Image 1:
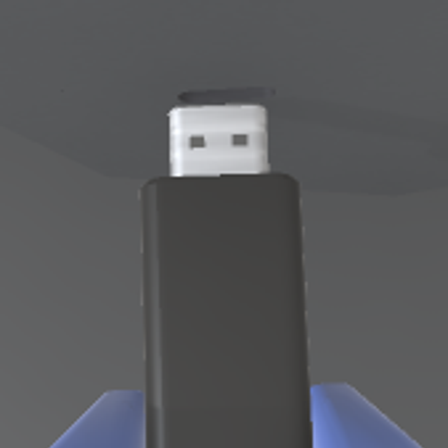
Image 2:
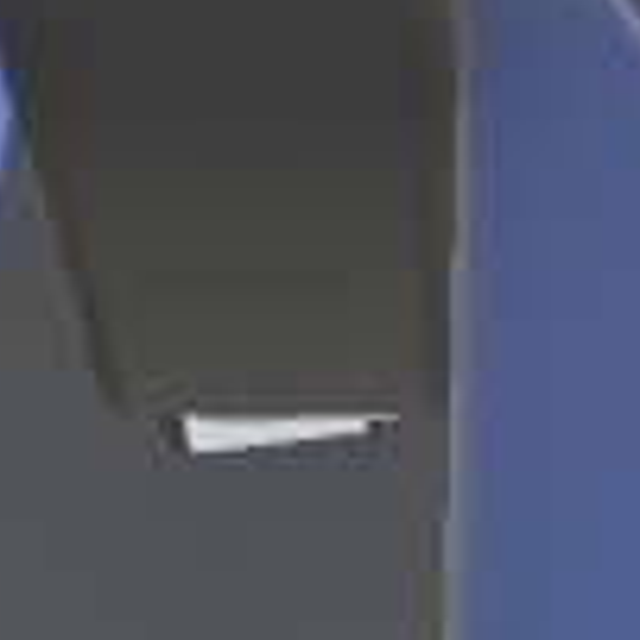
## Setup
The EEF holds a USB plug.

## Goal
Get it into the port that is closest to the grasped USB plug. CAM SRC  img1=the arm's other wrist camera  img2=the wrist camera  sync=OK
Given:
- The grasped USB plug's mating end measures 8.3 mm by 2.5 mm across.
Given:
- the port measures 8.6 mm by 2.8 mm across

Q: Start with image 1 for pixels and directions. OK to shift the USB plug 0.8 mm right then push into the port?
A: Not yet. Swing the USB plug's tail end 2.9° closer to the camera, pivoting on its tip. Twist it 7.5° counterclockwise, as seen from its tail end. Then make that move, and guide it straight in.
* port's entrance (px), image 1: (227, 95)
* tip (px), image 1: (217, 108)
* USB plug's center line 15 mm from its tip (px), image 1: (223, 279)
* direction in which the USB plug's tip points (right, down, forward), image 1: [-0.04, -0.97, 0.23]
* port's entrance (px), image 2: (274, 406)
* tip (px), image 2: (296, 392)
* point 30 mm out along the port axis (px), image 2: (219, 57)
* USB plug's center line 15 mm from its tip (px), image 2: (266, 212)
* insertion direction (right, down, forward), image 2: [-0.02, 0.36, 0.93]
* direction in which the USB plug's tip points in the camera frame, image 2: [0.00, 0.41, 0.91]
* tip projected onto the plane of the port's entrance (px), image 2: (298, 404)
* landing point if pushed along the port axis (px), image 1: (217, 95)
